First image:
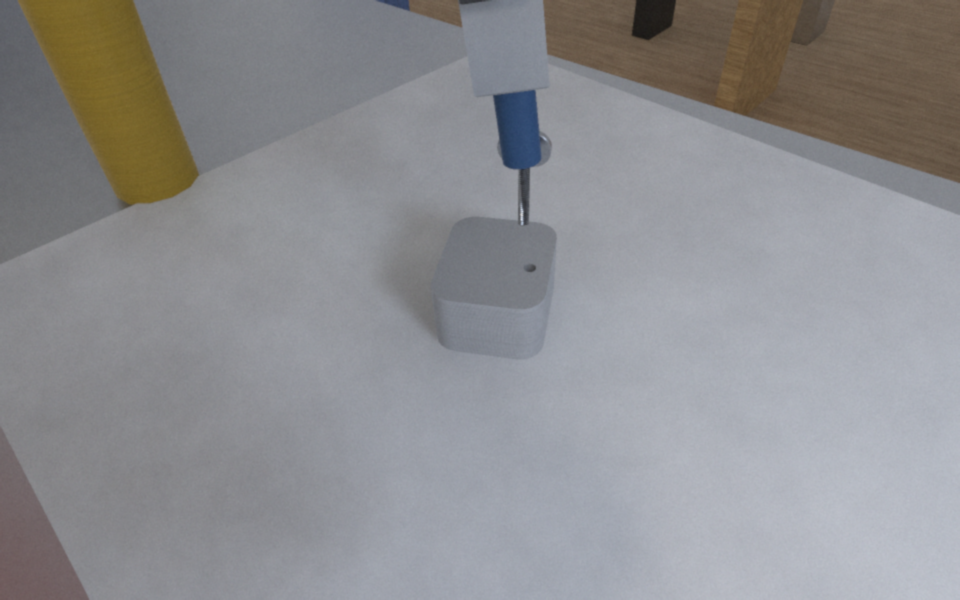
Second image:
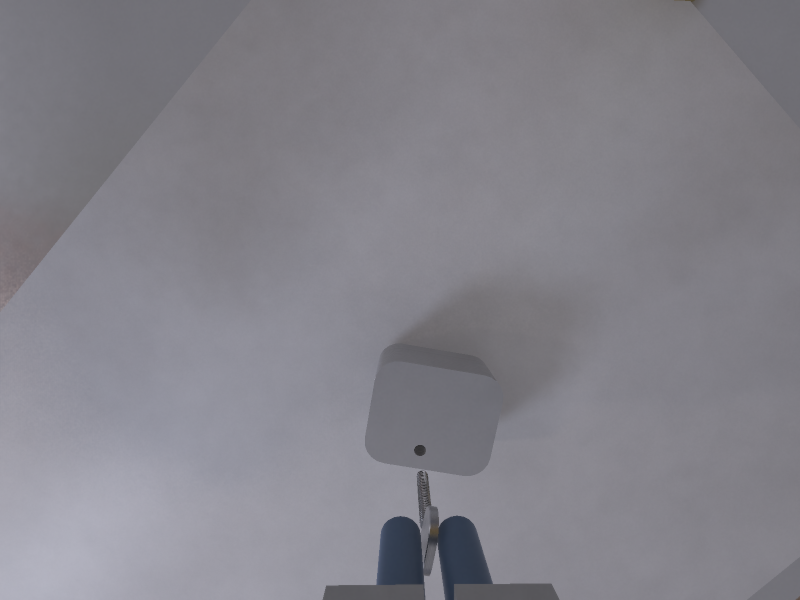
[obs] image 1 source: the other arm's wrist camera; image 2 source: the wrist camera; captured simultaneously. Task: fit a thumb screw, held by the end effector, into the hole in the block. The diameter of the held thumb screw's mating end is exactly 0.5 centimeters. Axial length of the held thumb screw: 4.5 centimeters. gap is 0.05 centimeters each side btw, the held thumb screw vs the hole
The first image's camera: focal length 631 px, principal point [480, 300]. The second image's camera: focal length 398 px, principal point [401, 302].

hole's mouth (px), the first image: [529, 267]
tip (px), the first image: [523, 223]
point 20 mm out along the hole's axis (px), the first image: [530, 234]
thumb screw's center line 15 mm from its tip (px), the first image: [523, 195]
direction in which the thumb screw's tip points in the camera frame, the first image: [0.04, 0.72, 0.70]
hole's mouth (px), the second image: [420, 450]
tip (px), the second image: [422, 475]
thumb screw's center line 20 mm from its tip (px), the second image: [424, 505]
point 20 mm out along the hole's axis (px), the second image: [422, 473]
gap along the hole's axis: 26.5 mm
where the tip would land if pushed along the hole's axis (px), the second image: [419, 444]
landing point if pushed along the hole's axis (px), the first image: [522, 268]
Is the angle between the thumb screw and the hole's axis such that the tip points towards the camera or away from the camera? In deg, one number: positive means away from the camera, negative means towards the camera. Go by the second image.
0
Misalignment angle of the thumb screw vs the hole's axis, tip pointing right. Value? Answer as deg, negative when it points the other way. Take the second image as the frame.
0
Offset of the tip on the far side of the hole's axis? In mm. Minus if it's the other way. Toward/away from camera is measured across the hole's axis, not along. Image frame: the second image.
-3.2
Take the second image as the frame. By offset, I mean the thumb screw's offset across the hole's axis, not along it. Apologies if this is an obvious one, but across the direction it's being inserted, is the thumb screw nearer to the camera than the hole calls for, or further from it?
nearer
